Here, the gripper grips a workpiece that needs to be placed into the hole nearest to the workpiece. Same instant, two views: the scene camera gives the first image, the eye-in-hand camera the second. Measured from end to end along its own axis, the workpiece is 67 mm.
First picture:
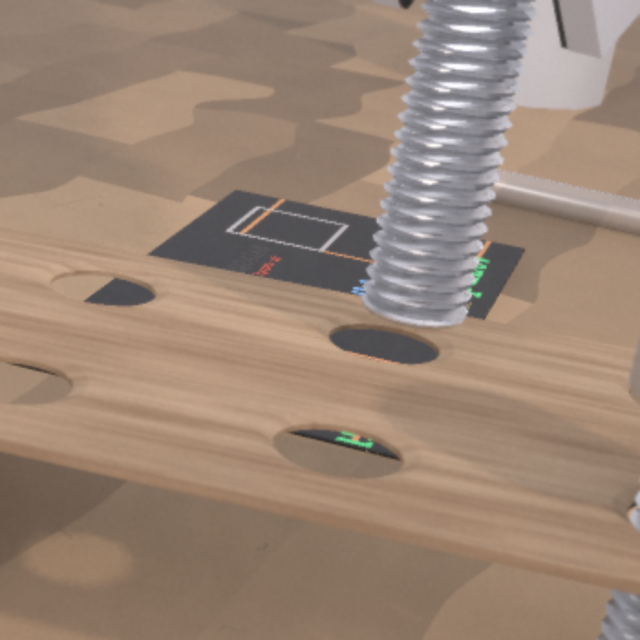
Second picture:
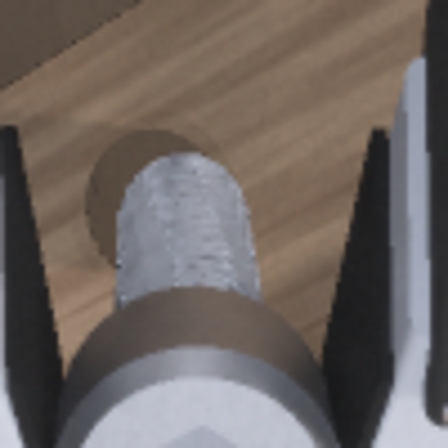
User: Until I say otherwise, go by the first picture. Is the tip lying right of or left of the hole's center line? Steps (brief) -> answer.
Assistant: Tip at (412, 312), hole at (385, 338)
Gap along the axis ≈ 5.4 mm
Pushed straight in, it lands at (405, 345)
Its miss has a component of 21.5 px right
Scale that way ≈ 6.74 px/mm
Offset = 21.5 / 6.74 = 3.2 mm
Final answer: Right
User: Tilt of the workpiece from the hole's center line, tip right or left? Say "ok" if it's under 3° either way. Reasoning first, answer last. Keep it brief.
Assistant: Tip at (412, 312)
30 mm back along its center line: (456, 112)
If it were straight, that would be at (453, 111)
The difference has a component of 3.4 px right
At about 7.22 px/mm, that's 3.4 / 7.22 = 0.5 mm
Its back end leans asin(0.5 / 30) = 1° that way, so its tip points left
Final answer: ok
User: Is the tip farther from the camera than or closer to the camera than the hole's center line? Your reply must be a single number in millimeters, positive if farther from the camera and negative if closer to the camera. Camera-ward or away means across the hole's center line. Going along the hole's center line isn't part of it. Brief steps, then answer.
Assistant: The first picture: tip at (412, 312), hole at (385, 338)
The second picture: tip at (184, 227), hole at (154, 212)
Let g be the gap along the axis, d the offset away from the first picture's camera, and s the offset to the right in the first picture
s ≈ 3.2 mm
In the first picture it looks 4.6 mm out along the axis: 0.95 g + 0.32 d = 4.6
In the second picture it looks 1.2 mm out along the axis: 0.3 g - 0.79 d - 0.53 s = 1.2
Solving: g = 5.4 mm, d = -1.6 mm
Final answer: -1.6
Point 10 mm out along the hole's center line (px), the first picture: (397, 275)
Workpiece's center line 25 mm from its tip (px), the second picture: (188, 310)
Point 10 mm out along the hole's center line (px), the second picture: (153, 243)
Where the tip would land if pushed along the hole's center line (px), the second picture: (184, 211)
